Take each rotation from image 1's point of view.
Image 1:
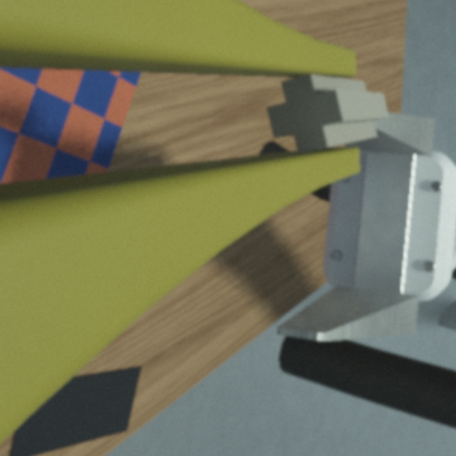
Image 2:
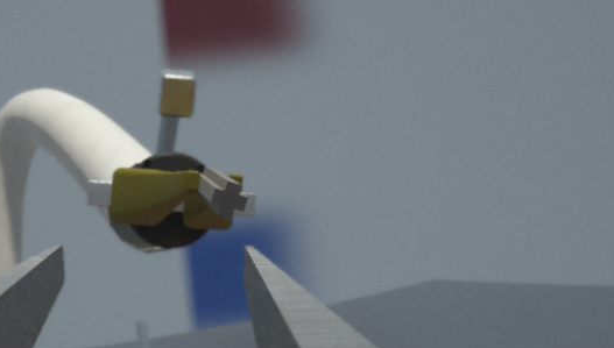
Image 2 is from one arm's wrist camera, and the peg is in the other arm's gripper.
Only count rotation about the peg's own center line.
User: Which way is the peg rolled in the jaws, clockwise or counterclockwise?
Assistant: counterclockwise
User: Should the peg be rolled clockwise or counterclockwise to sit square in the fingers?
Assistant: clockwise
